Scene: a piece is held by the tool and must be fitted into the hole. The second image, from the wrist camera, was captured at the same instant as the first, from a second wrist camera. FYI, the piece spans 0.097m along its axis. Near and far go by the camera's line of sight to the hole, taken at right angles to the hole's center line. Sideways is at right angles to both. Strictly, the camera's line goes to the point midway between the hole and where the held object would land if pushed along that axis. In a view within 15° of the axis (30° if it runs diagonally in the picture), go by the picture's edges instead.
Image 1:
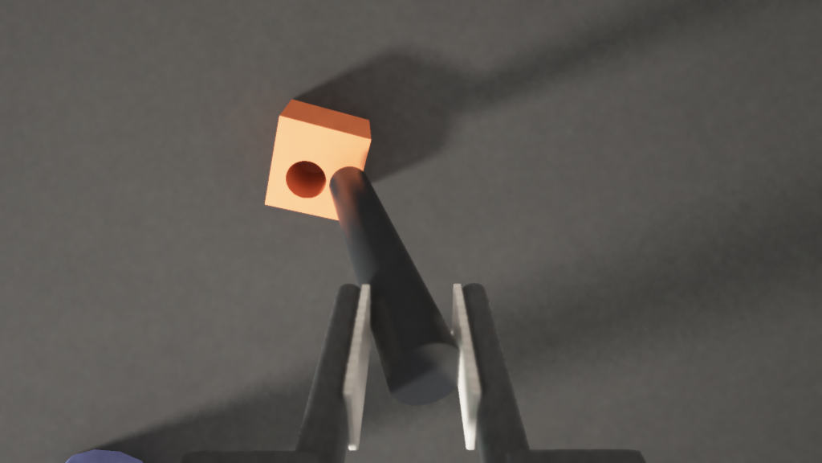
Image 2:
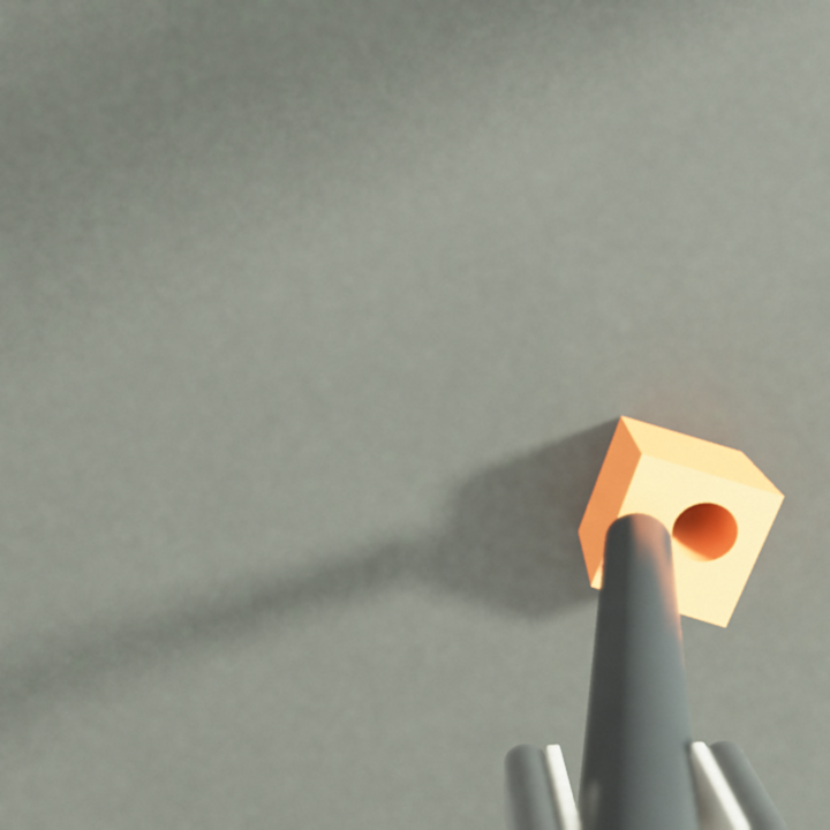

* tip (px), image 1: [349, 185]
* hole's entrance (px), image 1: [306, 179]
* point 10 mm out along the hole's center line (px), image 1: [303, 189]
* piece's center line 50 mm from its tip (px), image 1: [376, 250]
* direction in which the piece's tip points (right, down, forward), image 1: [-0.27, -0.45, 0.85]
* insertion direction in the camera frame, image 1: [-0.11, -0.45, 0.89]
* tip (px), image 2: [637, 543]
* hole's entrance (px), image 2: [704, 532]
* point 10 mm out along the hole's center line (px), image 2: [716, 550]
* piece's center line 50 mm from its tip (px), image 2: [637, 662]
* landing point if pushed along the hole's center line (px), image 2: [632, 529]
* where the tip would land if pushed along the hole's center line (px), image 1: [349, 178]
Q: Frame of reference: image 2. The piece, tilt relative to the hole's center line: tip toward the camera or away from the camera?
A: away
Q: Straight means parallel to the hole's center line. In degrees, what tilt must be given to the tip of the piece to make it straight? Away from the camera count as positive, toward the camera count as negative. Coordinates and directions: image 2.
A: -5.1°
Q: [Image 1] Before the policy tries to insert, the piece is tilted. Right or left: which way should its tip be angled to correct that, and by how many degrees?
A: Right, 9.3 degrees
